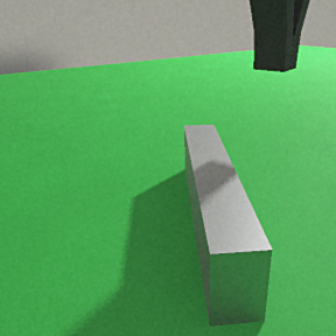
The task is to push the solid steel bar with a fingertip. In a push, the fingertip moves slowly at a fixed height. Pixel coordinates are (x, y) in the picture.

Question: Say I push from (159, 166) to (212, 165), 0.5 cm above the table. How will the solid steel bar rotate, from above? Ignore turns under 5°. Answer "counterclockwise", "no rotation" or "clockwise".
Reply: clockwise
